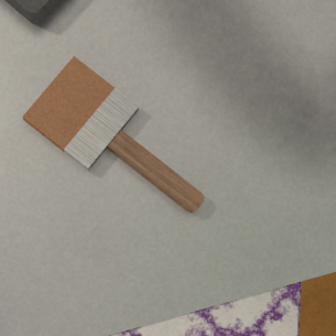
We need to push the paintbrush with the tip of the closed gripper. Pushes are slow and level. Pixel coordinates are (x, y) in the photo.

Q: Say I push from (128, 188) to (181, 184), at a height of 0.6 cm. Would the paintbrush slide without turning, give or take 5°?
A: No.
